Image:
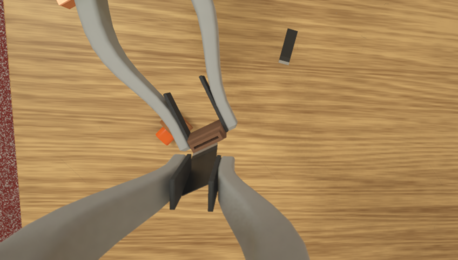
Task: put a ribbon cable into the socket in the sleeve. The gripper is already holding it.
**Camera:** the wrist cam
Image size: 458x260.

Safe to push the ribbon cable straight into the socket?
Yes. It's lined up and straight, so guide it straight in.
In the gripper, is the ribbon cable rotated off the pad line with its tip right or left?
Left
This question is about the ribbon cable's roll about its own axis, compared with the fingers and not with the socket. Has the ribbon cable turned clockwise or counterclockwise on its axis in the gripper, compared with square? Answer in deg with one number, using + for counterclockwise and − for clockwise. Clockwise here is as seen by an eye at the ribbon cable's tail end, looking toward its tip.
27
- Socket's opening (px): (206,142)
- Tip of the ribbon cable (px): (205,148)
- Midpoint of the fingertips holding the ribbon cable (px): (204,166)
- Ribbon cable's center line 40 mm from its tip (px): (199,180)
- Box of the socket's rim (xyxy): [193, 136, 218, 149]
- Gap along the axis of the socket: 9.9 mm
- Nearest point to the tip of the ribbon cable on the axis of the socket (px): (205,148)
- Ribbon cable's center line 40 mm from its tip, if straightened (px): (199,180)
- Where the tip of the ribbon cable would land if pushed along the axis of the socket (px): (206,142)
